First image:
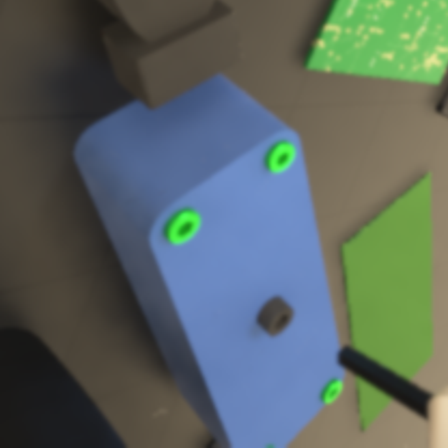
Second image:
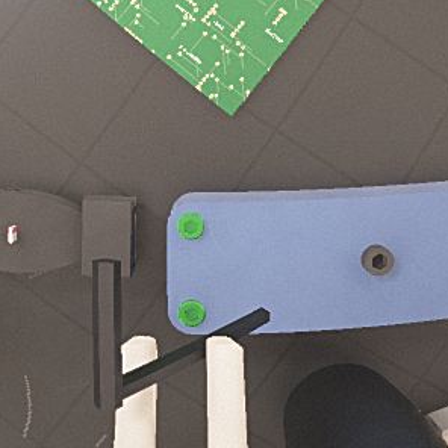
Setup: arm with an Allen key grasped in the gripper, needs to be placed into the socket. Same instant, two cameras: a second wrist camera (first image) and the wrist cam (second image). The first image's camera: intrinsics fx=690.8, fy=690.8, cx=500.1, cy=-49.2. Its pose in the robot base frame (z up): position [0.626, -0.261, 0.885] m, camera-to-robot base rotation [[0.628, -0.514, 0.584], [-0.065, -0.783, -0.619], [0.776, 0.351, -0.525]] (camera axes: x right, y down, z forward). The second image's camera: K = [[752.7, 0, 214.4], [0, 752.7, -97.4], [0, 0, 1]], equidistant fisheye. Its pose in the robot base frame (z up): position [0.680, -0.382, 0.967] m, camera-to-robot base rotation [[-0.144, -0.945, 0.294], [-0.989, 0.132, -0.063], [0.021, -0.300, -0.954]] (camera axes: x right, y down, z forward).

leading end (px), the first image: (344, 354)
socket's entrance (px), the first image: (281, 322)
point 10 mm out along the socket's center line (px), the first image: (309, 351)
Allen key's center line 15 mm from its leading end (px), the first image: (396, 386)
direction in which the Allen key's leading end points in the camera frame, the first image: [-0.71, 0.07, 0.70]
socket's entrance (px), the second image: (379, 261)
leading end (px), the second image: (262, 315)
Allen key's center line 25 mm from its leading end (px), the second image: (201, 348)
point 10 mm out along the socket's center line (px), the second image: (390, 268)
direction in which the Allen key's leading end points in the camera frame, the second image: [0.43, 0.28, 0.86]
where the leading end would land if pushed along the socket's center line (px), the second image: (251, 284)
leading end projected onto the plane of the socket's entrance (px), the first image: (242, 253)
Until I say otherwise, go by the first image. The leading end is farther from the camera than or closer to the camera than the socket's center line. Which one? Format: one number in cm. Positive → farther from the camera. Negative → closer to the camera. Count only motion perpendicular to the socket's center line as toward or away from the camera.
-2.94
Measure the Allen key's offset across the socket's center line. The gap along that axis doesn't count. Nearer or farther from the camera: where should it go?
farther
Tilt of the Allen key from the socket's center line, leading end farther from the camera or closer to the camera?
farther
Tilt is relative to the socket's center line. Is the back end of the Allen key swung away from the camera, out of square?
No
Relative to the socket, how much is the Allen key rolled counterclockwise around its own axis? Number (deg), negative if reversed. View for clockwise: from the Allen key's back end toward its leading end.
0
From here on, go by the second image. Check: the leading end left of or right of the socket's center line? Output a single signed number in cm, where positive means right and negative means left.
-2.93
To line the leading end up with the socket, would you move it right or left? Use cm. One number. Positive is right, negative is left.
2.93
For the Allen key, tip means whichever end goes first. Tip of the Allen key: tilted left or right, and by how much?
Right by 27°
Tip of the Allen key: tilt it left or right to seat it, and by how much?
Left by 27°
